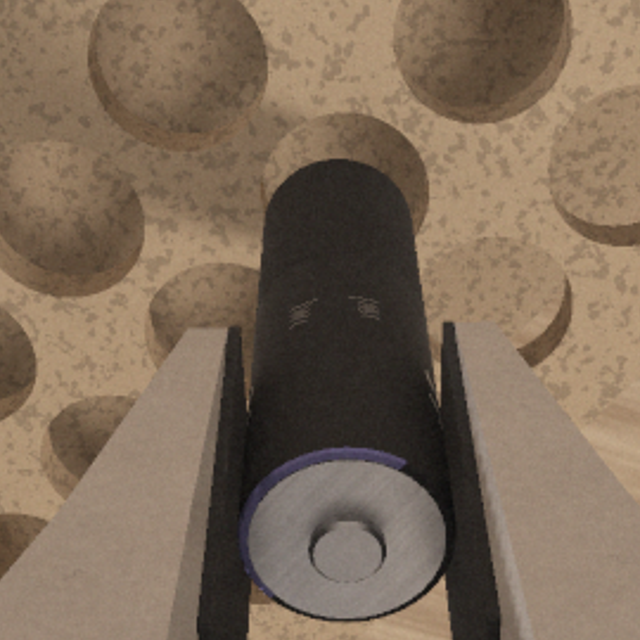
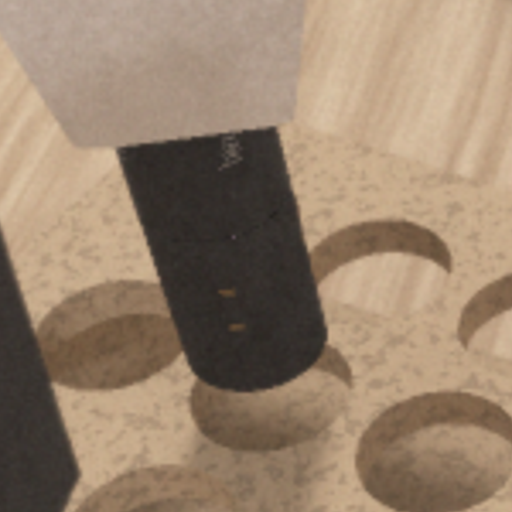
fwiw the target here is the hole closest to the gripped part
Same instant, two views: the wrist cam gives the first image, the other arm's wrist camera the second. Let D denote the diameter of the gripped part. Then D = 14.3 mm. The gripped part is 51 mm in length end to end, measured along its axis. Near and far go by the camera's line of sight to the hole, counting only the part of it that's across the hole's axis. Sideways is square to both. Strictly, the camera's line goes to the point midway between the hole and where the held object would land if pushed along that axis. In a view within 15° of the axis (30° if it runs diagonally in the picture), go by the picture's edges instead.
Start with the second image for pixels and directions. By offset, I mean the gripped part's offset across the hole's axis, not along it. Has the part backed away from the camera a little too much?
No
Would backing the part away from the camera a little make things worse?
No
